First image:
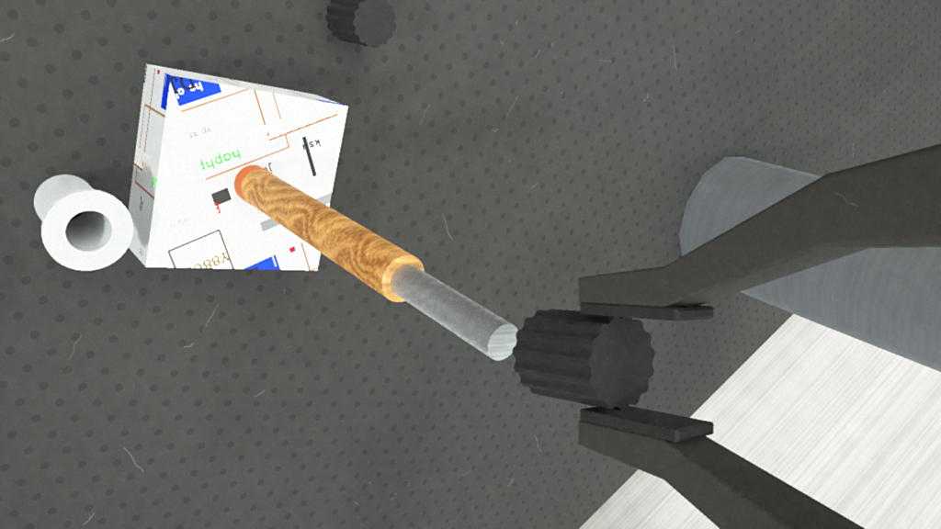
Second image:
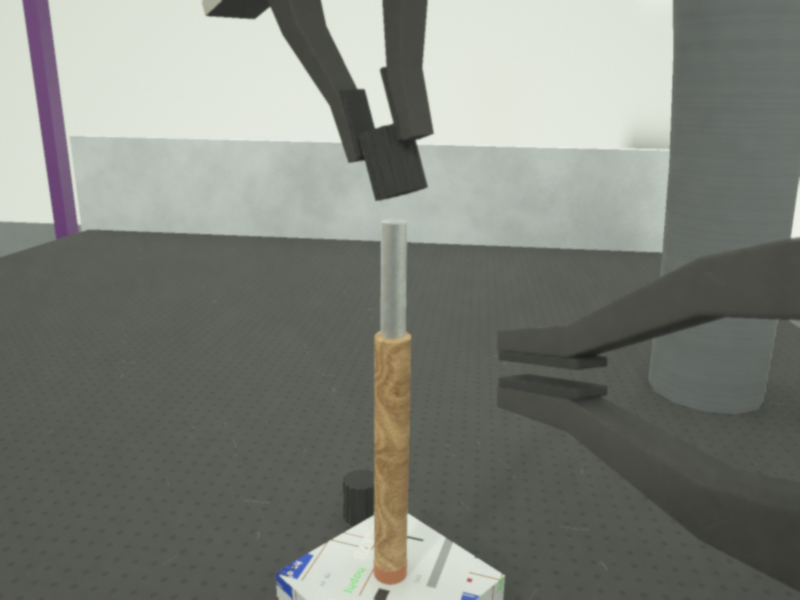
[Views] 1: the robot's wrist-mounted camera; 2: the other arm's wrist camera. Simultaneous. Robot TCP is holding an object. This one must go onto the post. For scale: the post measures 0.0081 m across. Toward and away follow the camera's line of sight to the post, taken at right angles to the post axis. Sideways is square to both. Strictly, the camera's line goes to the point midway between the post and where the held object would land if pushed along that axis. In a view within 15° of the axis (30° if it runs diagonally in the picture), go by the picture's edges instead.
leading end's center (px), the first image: [545, 351]
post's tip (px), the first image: [503, 342]
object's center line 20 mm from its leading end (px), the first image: [620, 362]
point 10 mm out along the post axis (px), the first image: [535, 362]
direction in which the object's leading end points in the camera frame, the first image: [-0.59, 0.00, 0.81]
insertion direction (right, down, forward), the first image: [-0.60, -0.32, 0.73]
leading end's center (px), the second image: [401, 194]
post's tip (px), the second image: [394, 221]
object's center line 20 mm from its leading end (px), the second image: [385, 131]
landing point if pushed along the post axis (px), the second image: [401, 219]
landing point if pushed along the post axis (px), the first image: [519, 336]

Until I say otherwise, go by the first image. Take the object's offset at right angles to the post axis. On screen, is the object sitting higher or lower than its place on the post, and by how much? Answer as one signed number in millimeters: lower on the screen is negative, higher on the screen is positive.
+3 mm

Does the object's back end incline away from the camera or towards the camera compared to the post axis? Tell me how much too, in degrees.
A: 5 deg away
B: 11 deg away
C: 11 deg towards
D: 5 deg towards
C

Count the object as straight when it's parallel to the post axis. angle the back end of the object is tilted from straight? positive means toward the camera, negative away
+11°

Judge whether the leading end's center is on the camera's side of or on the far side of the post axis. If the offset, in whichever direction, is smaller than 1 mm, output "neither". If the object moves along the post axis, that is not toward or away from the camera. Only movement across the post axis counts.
far side

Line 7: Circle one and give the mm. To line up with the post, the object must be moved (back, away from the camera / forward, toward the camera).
Forward, toward the camera, 3 mm

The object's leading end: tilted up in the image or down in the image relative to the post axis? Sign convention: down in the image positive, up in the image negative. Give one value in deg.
16

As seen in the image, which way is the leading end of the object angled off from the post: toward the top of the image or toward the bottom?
bottom

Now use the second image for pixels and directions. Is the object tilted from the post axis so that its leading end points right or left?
right

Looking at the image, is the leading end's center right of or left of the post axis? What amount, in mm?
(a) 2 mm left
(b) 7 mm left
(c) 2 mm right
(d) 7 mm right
c
